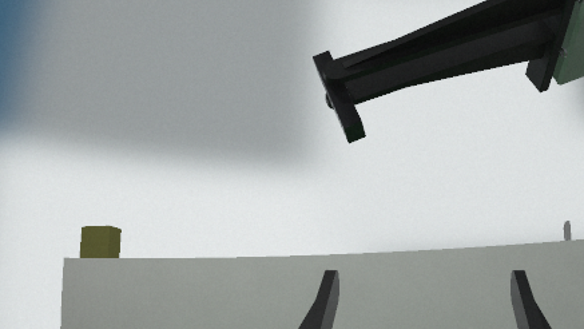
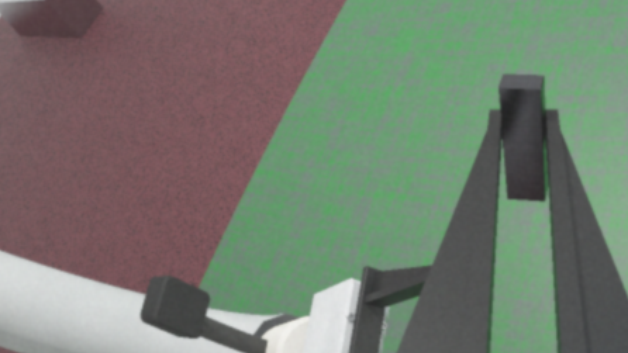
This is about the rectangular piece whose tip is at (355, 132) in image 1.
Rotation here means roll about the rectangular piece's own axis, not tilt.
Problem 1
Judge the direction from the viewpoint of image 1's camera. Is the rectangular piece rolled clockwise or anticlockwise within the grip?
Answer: Anticlockwise

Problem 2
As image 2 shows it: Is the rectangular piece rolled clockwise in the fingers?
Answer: Yes

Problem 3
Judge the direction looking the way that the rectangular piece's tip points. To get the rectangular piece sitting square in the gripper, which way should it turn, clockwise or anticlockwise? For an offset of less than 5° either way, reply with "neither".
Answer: Anticlockwise

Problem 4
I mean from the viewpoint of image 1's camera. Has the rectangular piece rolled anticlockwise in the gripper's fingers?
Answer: Yes
